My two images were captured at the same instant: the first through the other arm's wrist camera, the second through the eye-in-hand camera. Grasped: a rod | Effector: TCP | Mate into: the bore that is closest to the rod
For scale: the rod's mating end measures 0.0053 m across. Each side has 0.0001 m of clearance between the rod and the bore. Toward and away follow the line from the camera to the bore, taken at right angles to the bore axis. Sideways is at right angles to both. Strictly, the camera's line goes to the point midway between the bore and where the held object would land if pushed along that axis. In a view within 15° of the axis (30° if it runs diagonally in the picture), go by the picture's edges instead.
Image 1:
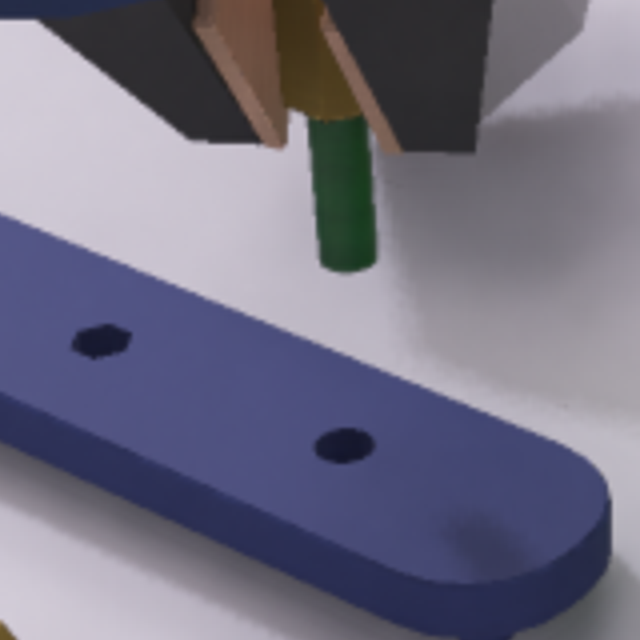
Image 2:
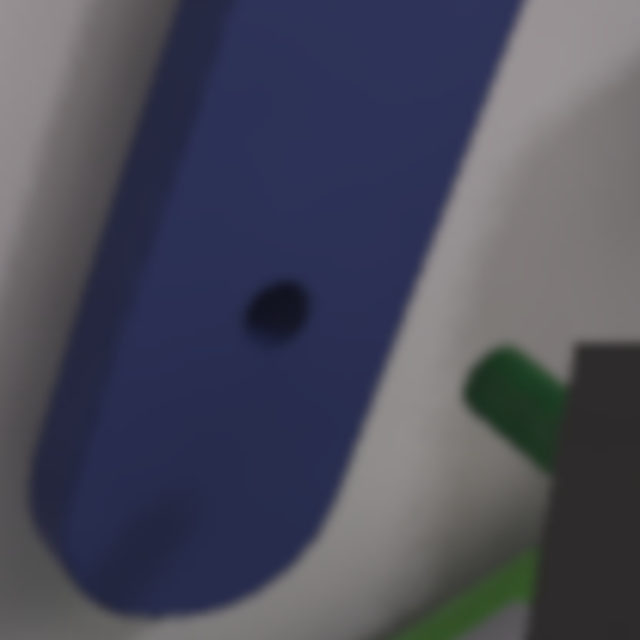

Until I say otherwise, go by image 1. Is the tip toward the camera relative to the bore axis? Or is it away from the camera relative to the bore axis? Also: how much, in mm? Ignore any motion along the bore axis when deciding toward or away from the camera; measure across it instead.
7.2 mm away

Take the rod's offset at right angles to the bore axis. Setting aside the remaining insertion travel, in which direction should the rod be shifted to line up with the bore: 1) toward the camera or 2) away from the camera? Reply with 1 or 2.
1

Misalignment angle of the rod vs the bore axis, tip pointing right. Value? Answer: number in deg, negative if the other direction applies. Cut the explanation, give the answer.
0

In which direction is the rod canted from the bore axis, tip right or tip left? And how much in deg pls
0°
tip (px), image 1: [348, 257]
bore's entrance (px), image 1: [344, 445]
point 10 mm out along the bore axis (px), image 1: [336, 351]
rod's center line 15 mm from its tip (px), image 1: [336, 106]
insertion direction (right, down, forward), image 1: [0.04, 0.78, 0.62]
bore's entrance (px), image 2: [277, 315]
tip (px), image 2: [494, 379]
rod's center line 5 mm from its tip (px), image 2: [542, 418]
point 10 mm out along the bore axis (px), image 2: [355, 388]
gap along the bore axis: 15.0 mm
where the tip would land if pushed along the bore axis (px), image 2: [367, 274]
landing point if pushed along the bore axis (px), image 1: [360, 399]

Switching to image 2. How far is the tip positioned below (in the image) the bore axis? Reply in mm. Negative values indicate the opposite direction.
-6.3
